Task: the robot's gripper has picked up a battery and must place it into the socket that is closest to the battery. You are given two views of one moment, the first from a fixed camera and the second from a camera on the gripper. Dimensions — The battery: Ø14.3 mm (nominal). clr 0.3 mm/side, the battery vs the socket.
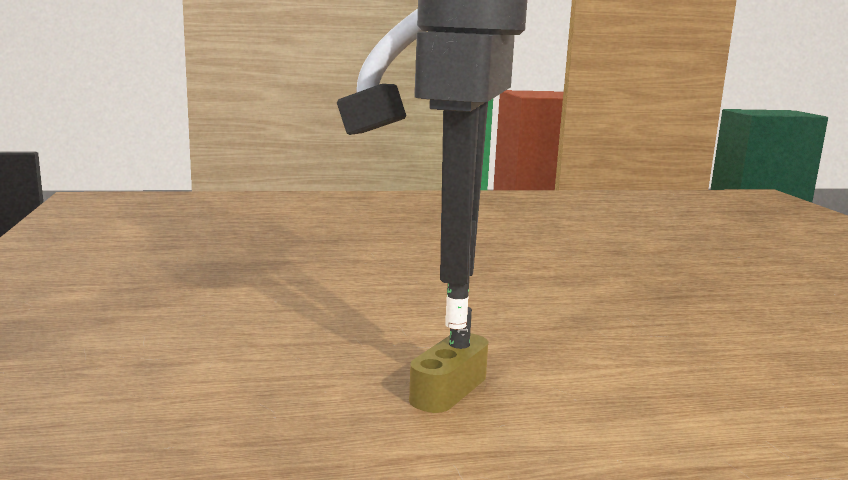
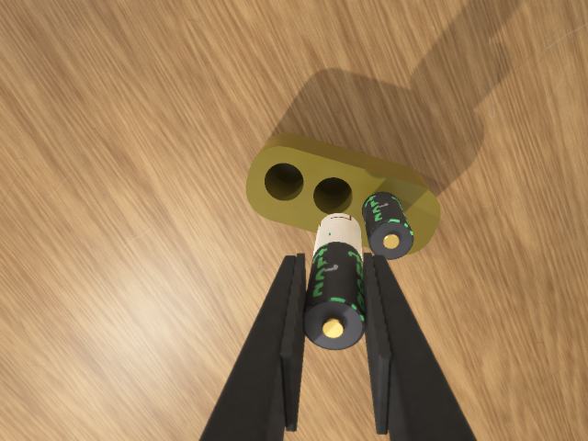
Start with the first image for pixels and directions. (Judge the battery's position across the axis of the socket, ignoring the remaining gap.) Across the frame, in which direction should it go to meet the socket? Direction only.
left

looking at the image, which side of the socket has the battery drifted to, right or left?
right

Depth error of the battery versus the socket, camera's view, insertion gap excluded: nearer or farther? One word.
farther

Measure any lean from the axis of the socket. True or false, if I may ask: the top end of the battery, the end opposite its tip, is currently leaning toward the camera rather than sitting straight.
True

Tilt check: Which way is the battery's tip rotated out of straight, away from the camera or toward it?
The tip is rotated 3° away from the camera.
